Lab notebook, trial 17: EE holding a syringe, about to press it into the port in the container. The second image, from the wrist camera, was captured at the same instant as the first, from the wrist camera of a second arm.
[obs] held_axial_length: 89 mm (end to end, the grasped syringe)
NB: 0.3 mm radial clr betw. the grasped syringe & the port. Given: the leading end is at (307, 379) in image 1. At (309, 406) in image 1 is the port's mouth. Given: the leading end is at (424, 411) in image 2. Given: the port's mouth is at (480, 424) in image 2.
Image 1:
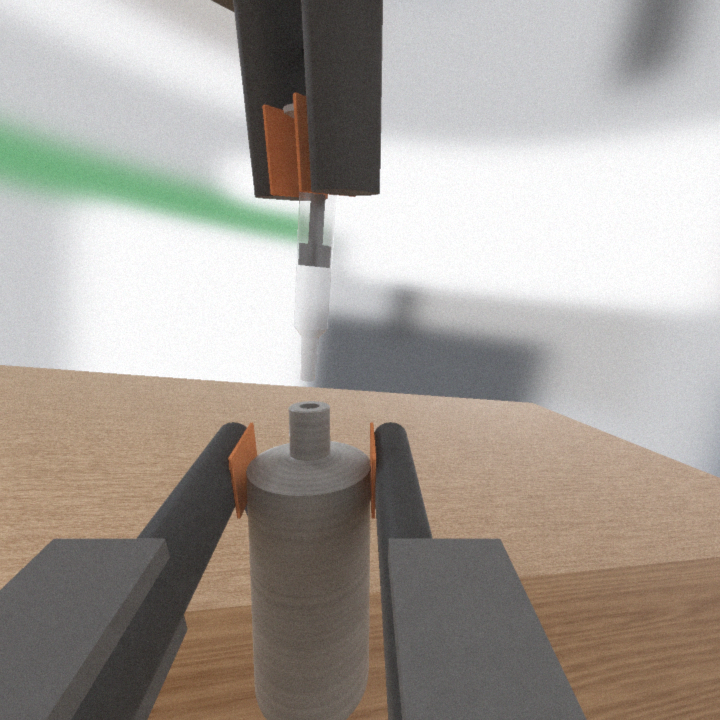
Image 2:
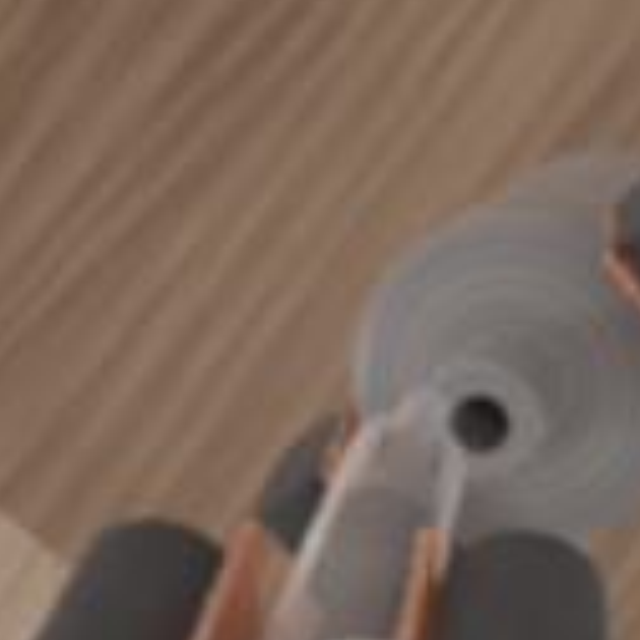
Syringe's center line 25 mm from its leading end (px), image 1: (312, 301)
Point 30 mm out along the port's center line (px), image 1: (308, 308)
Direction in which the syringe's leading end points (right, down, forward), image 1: [-0.09, 0.96, 0.25]
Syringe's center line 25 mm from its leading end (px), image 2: (394, 498)
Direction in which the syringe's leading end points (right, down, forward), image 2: [0.03, -0.15, 0.99]
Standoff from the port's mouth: 7 mm
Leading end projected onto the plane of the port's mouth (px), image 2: (442, 393)
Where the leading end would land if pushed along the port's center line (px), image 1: (307, 401)
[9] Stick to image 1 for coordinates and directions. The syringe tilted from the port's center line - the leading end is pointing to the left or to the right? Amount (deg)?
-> 4° left
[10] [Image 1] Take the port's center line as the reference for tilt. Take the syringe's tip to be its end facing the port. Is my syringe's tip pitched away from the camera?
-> Yes.
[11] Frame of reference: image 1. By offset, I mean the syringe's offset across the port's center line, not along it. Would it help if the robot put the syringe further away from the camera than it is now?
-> No
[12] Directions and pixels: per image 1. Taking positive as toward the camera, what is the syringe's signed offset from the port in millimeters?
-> -5 mm
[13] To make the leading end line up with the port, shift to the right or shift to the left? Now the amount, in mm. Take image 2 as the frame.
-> 4 mm right
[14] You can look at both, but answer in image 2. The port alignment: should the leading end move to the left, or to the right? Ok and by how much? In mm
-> 4 mm right
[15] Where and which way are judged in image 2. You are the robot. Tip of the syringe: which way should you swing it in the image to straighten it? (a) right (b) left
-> a
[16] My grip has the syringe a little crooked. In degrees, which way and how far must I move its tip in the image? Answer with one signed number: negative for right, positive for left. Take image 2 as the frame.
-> -8°
